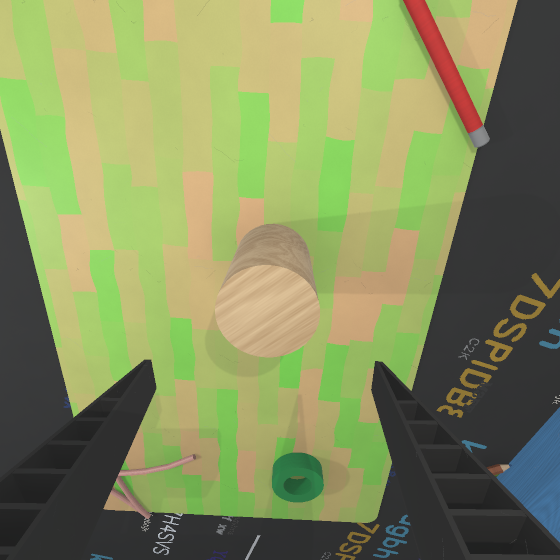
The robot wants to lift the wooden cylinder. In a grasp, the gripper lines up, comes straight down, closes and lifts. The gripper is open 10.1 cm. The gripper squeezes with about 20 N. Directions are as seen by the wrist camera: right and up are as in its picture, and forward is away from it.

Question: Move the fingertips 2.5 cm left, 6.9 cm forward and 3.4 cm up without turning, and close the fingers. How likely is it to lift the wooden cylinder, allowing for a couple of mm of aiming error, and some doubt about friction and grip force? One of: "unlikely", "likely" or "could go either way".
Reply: unlikely

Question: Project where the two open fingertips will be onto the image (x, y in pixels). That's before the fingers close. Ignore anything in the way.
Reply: (154, 293) and (306, 294)

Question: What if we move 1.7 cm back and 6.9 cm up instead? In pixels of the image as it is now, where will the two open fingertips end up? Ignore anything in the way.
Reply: (138, 218) and (384, 218)

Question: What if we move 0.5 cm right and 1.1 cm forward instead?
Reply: (172, 368) and (376, 369)
